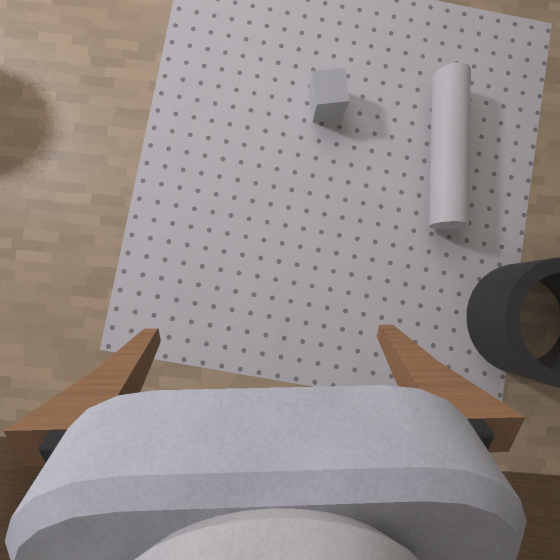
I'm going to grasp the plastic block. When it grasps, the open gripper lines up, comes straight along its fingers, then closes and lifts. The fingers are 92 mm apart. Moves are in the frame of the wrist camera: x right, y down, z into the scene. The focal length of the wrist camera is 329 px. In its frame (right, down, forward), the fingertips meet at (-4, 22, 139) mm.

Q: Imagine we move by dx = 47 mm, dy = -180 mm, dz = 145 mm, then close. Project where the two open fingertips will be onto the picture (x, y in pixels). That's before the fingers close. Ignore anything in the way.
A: (275, 96) and (381, 96)

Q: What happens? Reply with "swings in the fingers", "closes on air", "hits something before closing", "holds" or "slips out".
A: holds

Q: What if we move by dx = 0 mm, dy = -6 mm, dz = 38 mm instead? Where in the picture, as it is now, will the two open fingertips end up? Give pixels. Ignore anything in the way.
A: (185, 312) and (357, 309)

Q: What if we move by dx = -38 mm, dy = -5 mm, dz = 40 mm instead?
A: (116, 311) and (286, 309)
